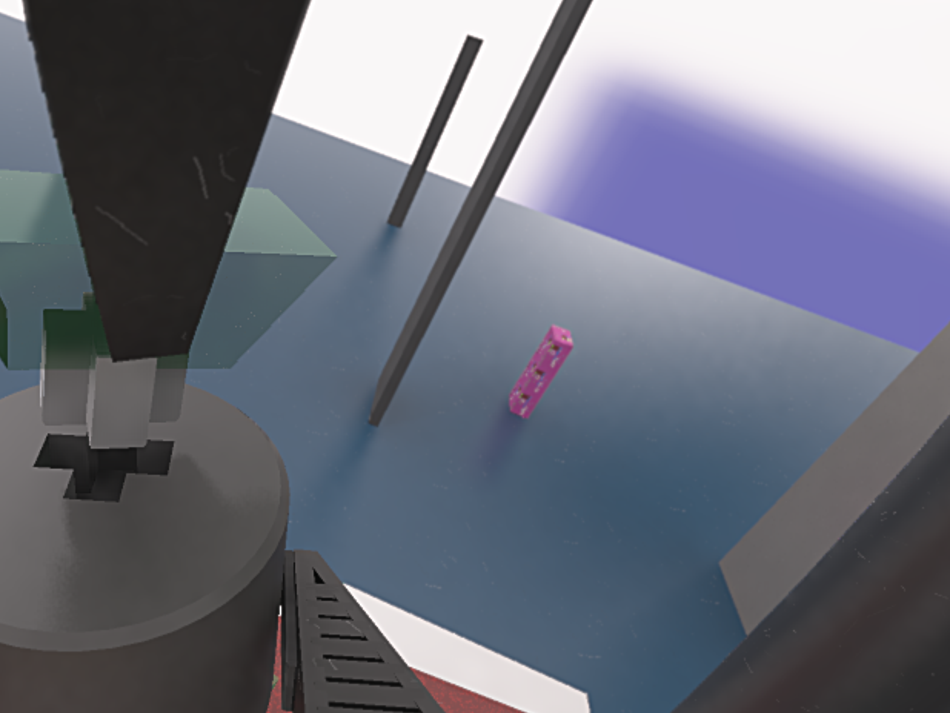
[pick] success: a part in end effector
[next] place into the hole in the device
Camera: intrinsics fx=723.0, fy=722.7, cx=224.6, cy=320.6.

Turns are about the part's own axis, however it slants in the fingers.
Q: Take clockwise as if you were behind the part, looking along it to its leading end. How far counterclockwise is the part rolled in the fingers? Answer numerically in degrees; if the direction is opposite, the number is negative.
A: 0
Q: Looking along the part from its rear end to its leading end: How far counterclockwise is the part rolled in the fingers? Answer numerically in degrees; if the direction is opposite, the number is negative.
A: 0
